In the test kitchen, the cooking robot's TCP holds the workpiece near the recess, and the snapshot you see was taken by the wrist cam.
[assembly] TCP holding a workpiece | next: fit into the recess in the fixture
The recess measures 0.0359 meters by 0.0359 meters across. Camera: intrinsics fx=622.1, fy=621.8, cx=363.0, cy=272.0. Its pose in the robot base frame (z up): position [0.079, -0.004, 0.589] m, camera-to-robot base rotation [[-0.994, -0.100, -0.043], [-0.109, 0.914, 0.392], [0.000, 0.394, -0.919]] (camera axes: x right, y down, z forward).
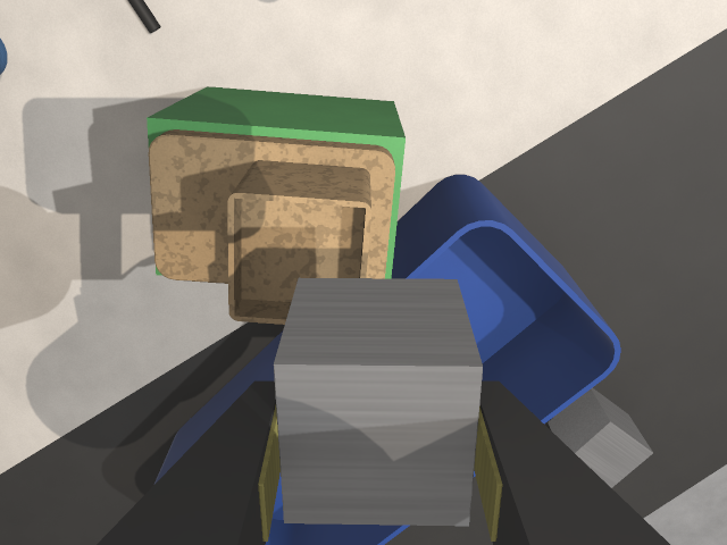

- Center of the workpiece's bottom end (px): [376, 347]
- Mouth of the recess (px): [297, 264]
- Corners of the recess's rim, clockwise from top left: [233, 198], [366, 208], [356, 324], [234, 316]
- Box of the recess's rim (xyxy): [233, 198, 366, 324]
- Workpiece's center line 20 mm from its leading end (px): [377, 400]
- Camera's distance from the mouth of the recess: 17.7 cm
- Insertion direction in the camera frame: [0.00, -0.39, 0.92]
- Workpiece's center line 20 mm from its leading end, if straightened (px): [379, 400]
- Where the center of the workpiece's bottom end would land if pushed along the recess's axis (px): [373, 268]
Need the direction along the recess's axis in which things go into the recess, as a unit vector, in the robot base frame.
[0.00, 0.00, -1.00]
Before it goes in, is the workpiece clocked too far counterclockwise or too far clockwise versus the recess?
counterclockwise
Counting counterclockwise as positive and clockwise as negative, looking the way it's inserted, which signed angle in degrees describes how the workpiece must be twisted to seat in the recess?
-4°
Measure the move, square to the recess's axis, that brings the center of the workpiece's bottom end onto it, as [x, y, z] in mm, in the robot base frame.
[21.5, 1.1, 0.0]
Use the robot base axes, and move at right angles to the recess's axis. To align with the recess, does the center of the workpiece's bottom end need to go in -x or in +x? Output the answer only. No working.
+x
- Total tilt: 1 degree
